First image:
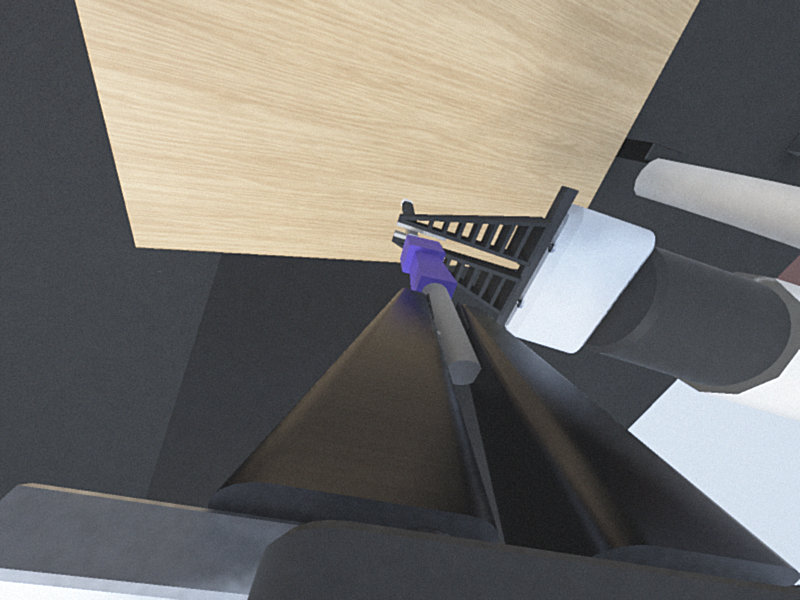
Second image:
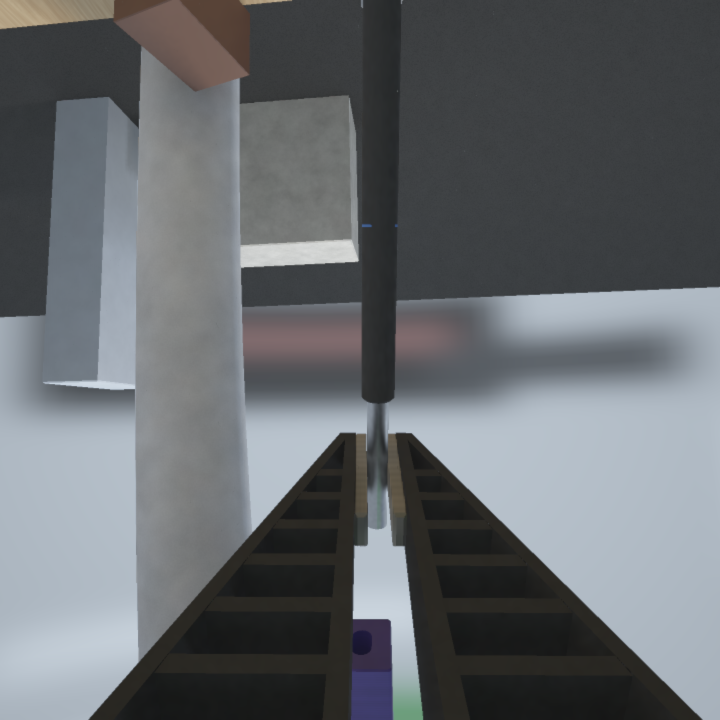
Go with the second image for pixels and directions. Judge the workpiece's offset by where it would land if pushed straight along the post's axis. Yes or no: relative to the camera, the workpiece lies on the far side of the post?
No
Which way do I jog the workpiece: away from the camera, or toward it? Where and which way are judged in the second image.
away
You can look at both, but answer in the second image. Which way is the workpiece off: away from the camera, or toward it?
toward
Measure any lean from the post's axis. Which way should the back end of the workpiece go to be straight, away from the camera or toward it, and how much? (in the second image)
Away from the camera, 5 degrees.
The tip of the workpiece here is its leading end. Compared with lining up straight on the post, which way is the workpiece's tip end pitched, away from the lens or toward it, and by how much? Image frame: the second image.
Away from the lens, 5°
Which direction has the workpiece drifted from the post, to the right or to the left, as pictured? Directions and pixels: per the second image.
It has drifted to the left.
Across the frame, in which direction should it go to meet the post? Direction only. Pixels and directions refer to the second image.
right
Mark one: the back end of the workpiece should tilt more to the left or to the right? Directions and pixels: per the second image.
left
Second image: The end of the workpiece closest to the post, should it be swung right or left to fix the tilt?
It should be swung right.
